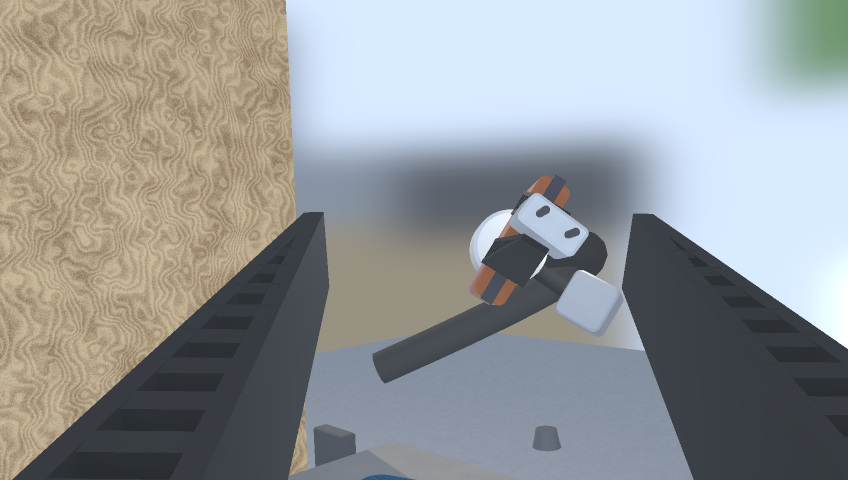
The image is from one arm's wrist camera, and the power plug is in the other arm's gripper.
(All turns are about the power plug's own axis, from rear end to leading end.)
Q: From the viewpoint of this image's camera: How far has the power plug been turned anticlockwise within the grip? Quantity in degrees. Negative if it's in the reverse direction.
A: -5
